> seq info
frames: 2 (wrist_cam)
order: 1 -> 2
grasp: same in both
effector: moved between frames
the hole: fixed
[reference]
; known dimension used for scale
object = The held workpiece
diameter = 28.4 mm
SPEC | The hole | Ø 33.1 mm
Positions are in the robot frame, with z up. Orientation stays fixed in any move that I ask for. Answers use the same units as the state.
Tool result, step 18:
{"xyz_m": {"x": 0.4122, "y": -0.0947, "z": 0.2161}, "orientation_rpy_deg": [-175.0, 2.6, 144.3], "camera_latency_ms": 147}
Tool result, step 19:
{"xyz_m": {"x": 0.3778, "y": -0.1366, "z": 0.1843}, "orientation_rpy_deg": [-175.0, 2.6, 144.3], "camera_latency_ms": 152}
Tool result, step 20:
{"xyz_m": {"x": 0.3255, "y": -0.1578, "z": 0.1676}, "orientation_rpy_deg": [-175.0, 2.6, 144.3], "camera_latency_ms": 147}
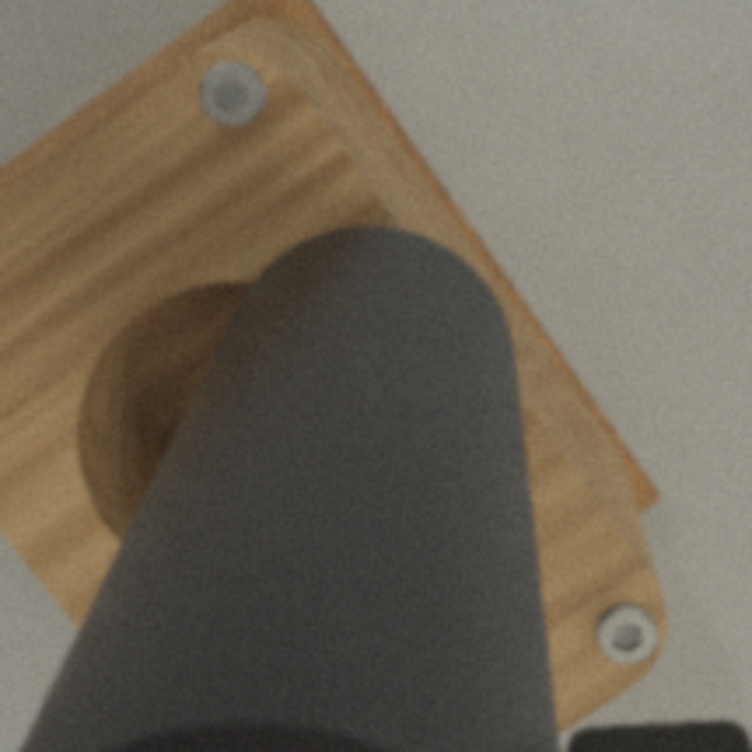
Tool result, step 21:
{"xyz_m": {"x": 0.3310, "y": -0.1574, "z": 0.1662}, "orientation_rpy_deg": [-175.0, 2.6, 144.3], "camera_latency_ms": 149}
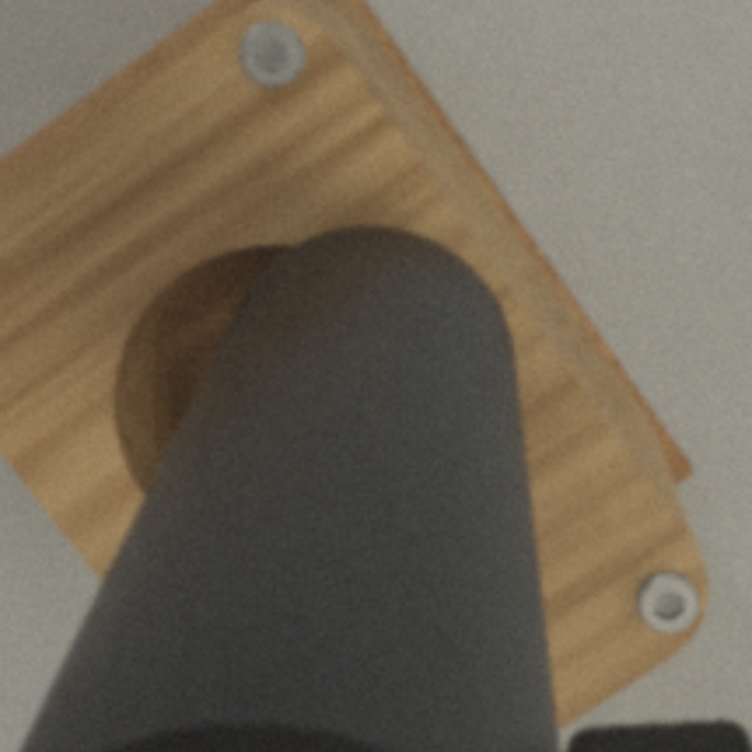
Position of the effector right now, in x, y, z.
{"x": 0.3310, "y": -0.1574, "z": 0.1662}
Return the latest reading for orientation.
[-175.0, 2.6, 144.3]
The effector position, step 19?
{"x": 0.3778, "y": -0.1366, "z": 0.1843}
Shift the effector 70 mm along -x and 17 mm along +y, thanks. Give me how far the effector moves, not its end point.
{"x": -0.0700, "y": 0.0170, "z": 0.0000}
